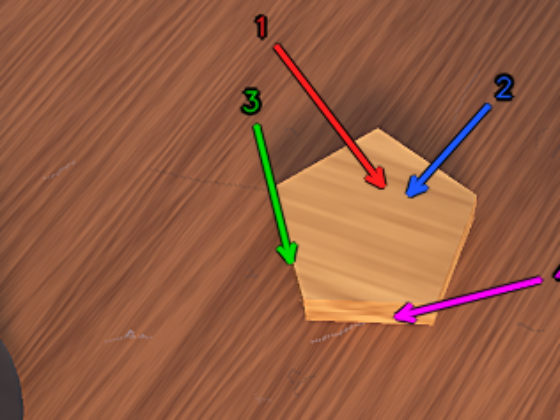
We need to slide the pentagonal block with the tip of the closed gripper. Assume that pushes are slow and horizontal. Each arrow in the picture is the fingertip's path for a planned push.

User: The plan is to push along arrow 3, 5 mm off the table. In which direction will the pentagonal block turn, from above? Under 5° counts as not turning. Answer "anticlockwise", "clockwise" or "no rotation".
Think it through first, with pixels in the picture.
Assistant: The push goes from (256, 126) to (290, 260).
In the picture, it goes mostly down.
The center of mass is at (373, 232).
The push's line passes left of the center of mass.
Pushing down, left of the center of mass, turns it counterclockwise.
Answer: anticlockwise
